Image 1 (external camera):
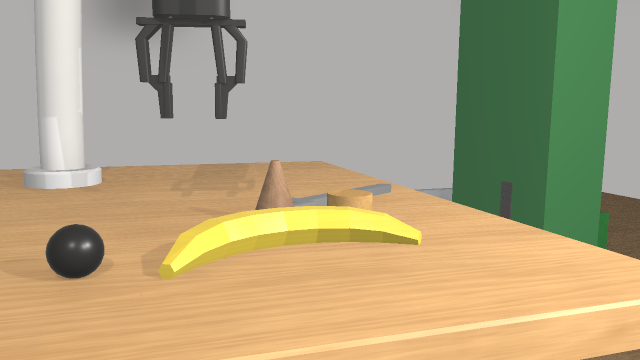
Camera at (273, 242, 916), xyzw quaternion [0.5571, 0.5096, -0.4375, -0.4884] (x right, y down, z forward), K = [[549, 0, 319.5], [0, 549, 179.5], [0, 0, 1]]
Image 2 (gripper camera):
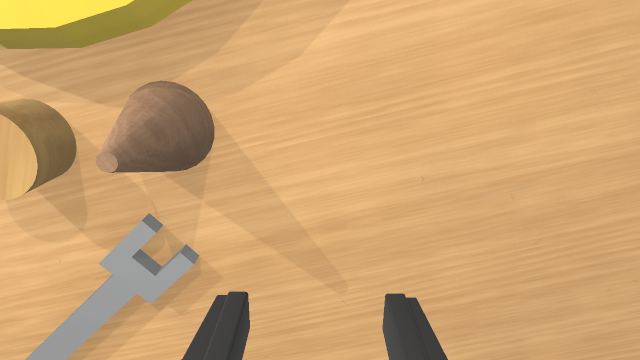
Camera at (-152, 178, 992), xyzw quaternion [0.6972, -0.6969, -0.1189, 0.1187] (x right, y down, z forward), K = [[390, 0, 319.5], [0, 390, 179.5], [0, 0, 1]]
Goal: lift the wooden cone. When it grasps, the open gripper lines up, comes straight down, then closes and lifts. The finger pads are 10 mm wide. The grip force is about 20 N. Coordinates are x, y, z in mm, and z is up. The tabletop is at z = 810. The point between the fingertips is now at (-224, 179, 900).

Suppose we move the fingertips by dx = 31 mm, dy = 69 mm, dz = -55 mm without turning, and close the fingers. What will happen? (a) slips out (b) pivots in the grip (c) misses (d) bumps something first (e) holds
e
